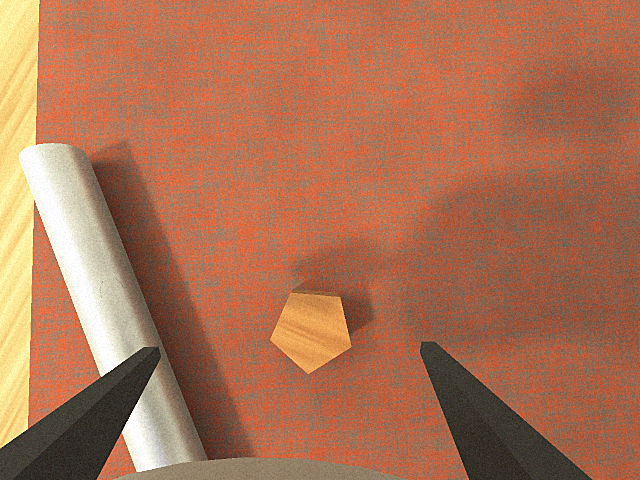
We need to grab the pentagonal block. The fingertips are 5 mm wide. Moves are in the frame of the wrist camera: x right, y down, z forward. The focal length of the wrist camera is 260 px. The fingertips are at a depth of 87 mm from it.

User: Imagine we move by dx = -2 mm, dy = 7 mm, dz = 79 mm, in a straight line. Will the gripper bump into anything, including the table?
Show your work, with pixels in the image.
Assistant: Path of the gripper's tip: (292, 349) to (301, 307)
Height above the table: 49 mm to -31 mm
After 49 mm, a finger hits the table at (215, 322).
Answer: Yes
